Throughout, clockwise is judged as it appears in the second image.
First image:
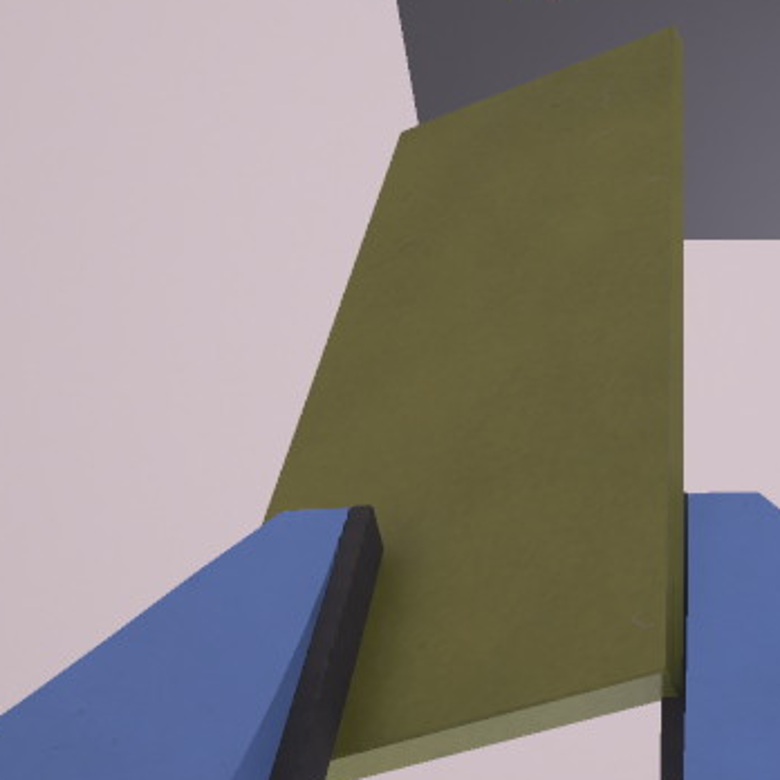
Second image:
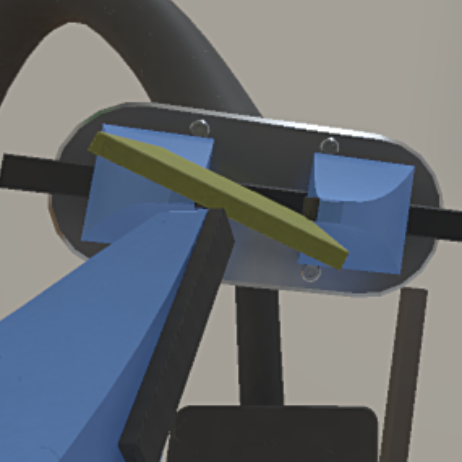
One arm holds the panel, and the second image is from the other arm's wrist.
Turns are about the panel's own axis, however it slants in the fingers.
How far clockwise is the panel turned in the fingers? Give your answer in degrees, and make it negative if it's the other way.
19.0
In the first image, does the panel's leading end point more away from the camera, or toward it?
away
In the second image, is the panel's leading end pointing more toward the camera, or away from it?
toward
